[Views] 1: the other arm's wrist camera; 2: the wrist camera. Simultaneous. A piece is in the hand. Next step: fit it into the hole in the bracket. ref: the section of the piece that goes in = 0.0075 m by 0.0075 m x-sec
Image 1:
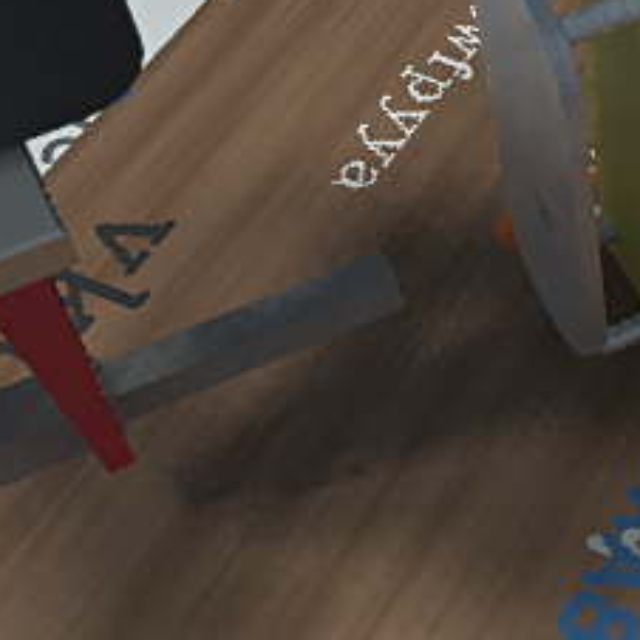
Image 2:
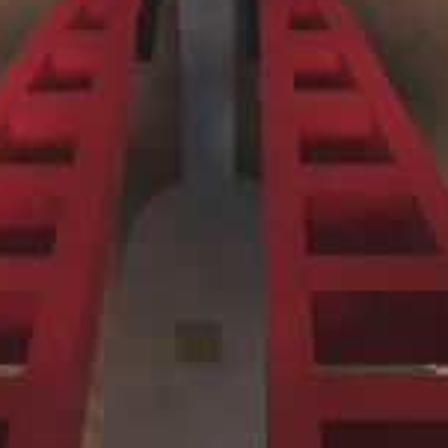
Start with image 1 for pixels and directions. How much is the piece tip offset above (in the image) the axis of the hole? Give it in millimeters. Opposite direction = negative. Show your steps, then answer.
Leading end at (394, 278), hole at (545, 214)
Gap along the axis ≈ 28.1 mm
Pushed straight in, it lands at (541, 216)
Its miss has a component of 0.6 px down in the image
Scale that way ≈ 5.59 px/mm
Offset = 0.6 / 5.59 = 0.1 mm
Answer: -0.1

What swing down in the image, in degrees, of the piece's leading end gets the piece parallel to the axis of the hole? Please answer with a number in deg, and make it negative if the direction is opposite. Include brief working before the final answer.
Leading end at (394, 278)
50 mm back along its center line: (105, 395)
If it were straight, that would be at (107, 399)
The difference has a component of 4.3 px up in the image
At about 6.12 px/mm, that's 4.3 / 6.12 = 0.7 mm
Its tail end leans asin(0.7 / 50) = 1° that way, so its leading end points down in the image
Answer: -1

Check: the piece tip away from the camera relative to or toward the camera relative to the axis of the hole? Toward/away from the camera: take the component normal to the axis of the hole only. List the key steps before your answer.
Image 1: leading end at (394, 278), hole at (545, 214)
Image 2: leading end at (210, 204), hole at (198, 341)
Let g be the gap along the axis, d the offset away from image 1's camera, and s the offset downward in image 1
s ≈ 0.1 mm
In image 1 it looks 28.4 mm out along the axis: 0.98 g + 0.21 d = 28.4
In image 2 it looks 2.6 mm across the axis (right is positive): 0.66 d - 0.75 s = 2.6
Solving: g = 28.1 mm, d = 4.1 mm
Answer: away
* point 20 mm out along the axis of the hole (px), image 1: (440, 258)
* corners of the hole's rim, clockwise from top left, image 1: (533, 185), (553, 215), (556, 242), (537, 213)
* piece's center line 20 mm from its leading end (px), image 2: (209, 109)
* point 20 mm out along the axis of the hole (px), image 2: (196, 257)
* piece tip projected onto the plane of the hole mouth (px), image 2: (212, 324)
